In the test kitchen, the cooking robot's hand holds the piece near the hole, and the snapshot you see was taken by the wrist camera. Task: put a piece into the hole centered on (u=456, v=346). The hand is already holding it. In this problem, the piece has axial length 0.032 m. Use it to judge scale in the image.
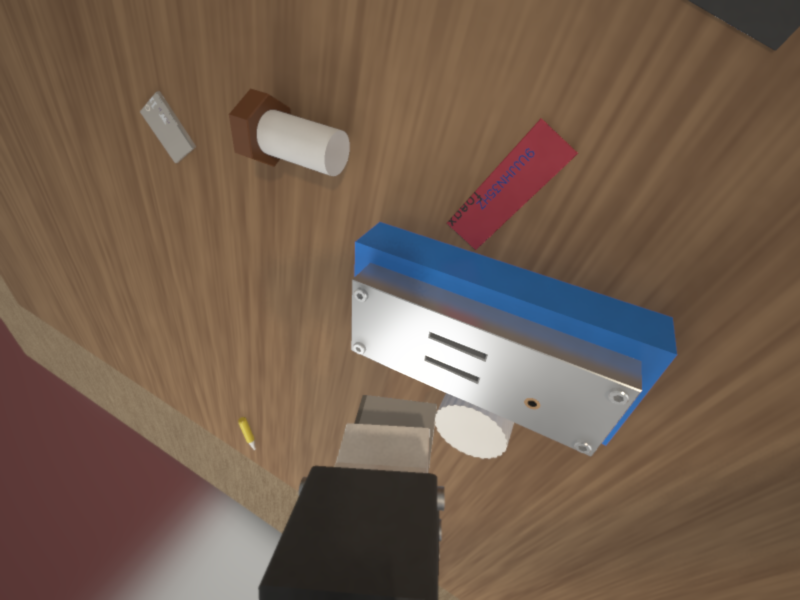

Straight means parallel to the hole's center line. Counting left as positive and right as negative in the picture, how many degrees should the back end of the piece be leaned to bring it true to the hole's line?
17°

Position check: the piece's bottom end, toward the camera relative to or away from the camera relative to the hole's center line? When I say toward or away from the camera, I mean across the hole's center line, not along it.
Toward

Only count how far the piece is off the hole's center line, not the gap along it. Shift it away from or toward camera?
Away

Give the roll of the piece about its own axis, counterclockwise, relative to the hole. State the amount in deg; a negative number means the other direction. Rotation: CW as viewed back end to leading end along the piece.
+7

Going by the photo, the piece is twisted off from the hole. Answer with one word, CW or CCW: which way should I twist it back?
CW
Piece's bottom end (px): [399, 400]
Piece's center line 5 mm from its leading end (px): [396, 414]
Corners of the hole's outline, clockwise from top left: [430, 332], [486, 355], [484, 360], [429, 337]
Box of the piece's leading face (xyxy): [362, 394, 437, 407]
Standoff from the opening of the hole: 45.4 mm
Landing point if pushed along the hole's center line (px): [449, 318]
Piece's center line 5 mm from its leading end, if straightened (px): [392, 412]
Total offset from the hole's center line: 14.1 mm
